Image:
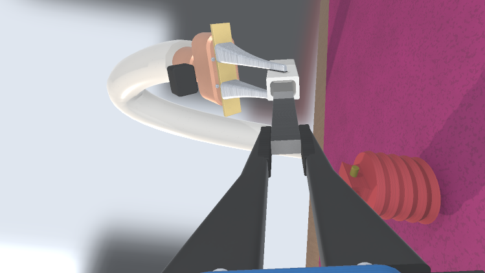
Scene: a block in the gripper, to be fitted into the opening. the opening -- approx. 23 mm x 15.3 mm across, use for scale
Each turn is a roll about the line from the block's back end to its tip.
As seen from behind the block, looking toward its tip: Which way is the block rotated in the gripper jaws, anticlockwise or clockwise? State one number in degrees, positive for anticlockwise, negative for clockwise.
0

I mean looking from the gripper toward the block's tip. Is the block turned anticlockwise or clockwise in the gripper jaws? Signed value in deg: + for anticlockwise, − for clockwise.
0
